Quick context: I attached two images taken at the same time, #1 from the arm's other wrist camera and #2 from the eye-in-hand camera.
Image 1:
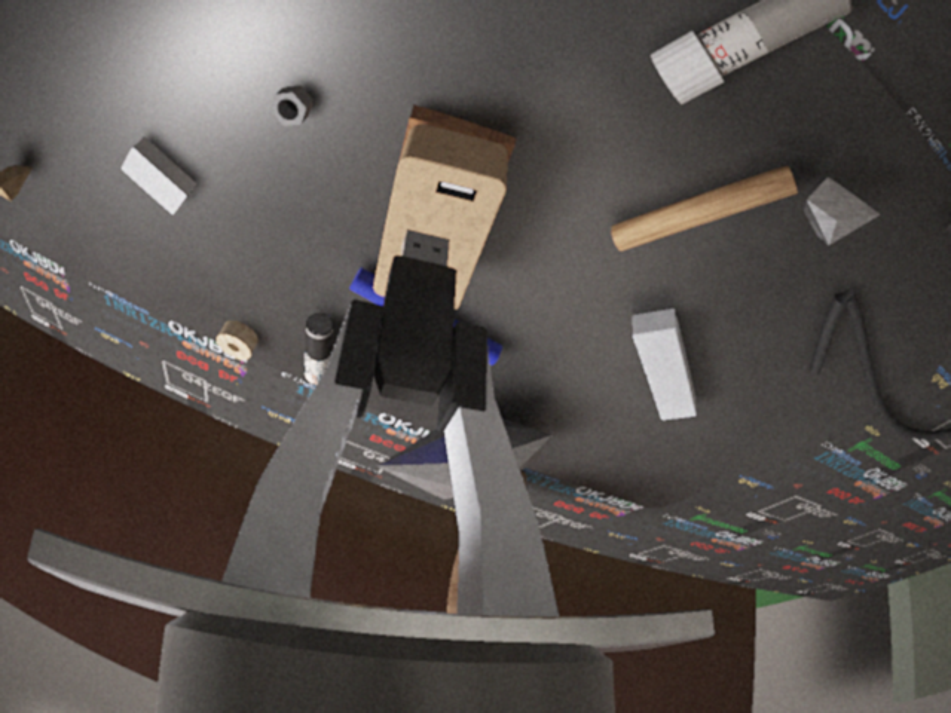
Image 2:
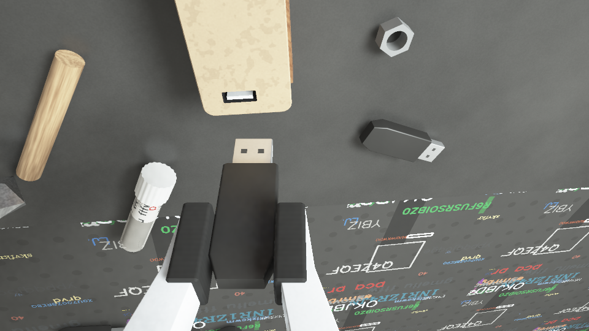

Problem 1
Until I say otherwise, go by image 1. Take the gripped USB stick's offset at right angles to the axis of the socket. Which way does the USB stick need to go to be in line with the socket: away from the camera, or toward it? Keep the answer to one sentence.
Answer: It needs to go away from the camera.
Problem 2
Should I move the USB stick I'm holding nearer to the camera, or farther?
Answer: I should move it farther.
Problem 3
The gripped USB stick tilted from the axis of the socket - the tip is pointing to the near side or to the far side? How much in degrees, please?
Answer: 1° to the far side
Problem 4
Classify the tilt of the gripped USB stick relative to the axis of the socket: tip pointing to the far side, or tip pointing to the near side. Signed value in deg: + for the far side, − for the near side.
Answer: 1
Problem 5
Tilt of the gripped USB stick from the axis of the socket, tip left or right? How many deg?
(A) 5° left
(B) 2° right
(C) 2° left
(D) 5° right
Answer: C
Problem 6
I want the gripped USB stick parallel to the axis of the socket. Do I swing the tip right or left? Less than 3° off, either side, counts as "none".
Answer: none
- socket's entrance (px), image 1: (456, 191)
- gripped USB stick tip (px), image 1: (426, 239)
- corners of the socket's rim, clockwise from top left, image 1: (438, 180), (478, 190), (473, 202), (434, 192)
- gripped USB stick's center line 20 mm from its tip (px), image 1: (419, 294)
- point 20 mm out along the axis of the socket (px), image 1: (449, 234)
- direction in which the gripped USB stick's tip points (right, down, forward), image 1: [0.00, -0.80, 0.59]
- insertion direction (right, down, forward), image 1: [0.04, -0.81, 0.59]
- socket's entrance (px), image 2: (239, 96)
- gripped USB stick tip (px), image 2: (254, 143)
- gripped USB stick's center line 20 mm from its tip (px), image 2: (249, 191)
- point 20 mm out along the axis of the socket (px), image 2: (236, 133)
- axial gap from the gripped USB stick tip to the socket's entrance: 25 mm
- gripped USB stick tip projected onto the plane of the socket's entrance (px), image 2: (256, 97)
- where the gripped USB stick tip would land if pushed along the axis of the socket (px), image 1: (437, 185)
